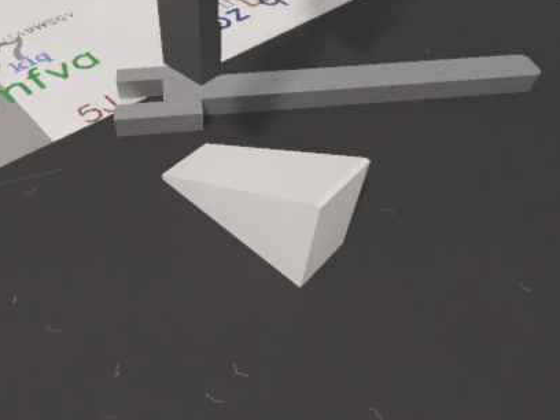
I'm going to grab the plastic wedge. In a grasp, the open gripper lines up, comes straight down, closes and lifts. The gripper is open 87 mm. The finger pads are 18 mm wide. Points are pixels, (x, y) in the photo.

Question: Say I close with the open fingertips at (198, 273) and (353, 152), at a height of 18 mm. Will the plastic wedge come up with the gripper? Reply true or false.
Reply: true
